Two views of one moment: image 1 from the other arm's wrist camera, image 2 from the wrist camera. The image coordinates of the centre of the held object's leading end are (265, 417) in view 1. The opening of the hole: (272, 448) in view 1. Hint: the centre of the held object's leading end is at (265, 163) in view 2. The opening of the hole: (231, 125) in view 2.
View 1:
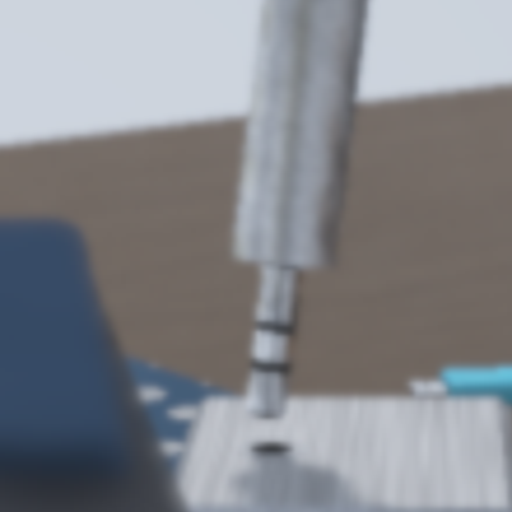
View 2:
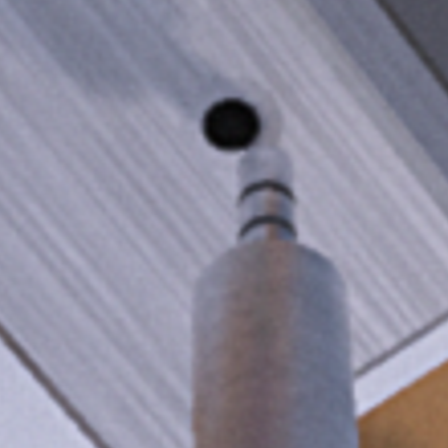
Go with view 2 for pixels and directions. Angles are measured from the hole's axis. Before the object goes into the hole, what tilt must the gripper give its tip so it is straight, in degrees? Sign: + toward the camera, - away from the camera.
-11°
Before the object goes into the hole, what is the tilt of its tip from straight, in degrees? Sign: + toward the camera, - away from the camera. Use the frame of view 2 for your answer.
+11°
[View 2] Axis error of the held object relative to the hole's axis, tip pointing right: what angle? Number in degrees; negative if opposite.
1
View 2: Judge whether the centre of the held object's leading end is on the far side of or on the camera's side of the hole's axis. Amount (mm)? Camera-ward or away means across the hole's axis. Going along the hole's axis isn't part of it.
2 mm to the far side
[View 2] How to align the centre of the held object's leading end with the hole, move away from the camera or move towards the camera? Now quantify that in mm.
2 mm towards
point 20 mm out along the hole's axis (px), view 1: (270, 227)
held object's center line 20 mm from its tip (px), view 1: (292, 195)
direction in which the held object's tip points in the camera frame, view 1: [-0.09, 0.98, 0.15]
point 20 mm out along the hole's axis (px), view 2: (237, 268)
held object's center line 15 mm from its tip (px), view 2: (270, 313)
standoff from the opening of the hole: 2 mm
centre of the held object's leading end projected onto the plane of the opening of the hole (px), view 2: (264, 148)
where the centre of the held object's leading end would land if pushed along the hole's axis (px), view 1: (265, 441)
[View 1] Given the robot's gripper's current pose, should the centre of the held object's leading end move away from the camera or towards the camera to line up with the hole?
towards
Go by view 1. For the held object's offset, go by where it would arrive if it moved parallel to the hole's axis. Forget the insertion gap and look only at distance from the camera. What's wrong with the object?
Too far from the camera.
